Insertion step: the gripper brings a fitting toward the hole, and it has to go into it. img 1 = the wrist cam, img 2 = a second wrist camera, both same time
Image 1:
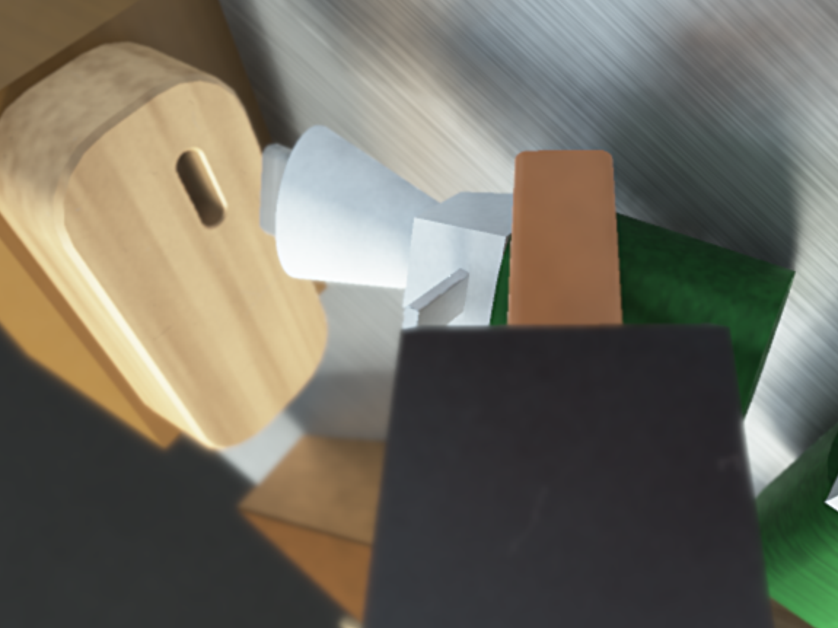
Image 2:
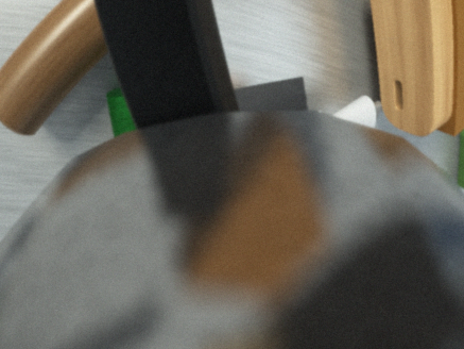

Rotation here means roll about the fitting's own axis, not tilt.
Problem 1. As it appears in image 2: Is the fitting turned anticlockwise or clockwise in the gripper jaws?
clockwise
